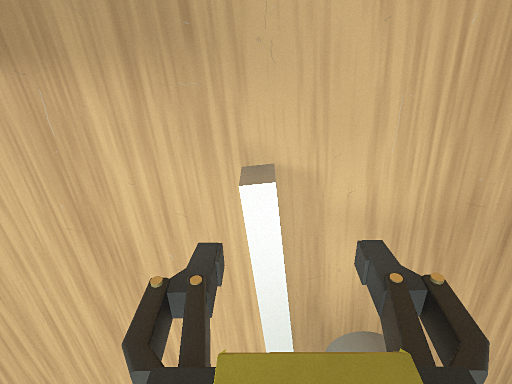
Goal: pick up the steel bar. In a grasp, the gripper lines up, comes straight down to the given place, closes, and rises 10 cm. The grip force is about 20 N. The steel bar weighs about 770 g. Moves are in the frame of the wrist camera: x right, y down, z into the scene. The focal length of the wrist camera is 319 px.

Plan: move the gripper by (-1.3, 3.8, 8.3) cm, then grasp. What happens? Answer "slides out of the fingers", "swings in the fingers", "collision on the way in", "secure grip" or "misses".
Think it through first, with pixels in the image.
Open fingertips: (217, 284) and (301, 283)
Their height above the table: 0.8 cm
Way in: clear.
The fingers overlap it by 1.9 cm from their tips.
Width at the pads: 2.0 cm
Once gripped, the pads press on it head-on.
Weight: about 770 g
Center of mass: (273, 291), 0.2 cm horizontally from the middle of where it's gripped
The pads can hold that.
Answer: secure grip

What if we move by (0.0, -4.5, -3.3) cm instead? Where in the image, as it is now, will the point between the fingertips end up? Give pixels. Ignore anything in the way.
(298, 144)

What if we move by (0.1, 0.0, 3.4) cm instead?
(284, 241)

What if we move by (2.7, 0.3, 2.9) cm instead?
(331, 249)

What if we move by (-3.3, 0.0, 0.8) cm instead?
(220, 250)
